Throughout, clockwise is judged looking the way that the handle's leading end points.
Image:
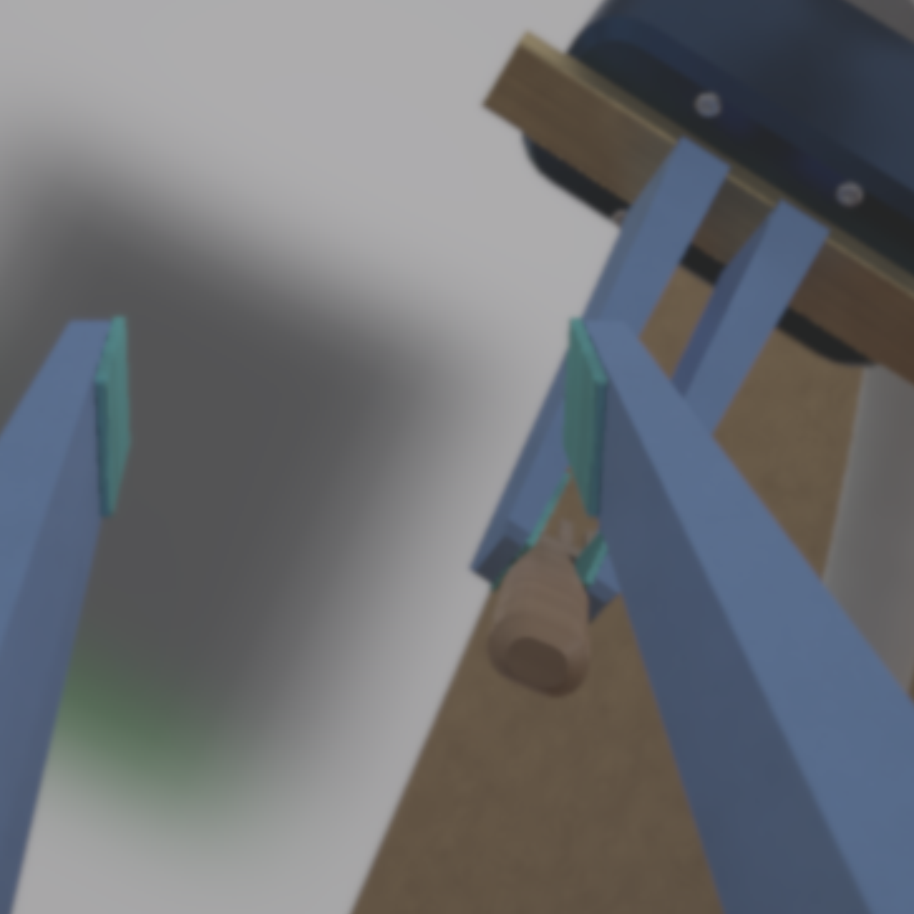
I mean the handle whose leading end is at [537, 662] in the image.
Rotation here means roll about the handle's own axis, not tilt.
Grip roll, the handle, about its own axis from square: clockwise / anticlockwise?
Clockwise

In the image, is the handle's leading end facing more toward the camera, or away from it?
Toward
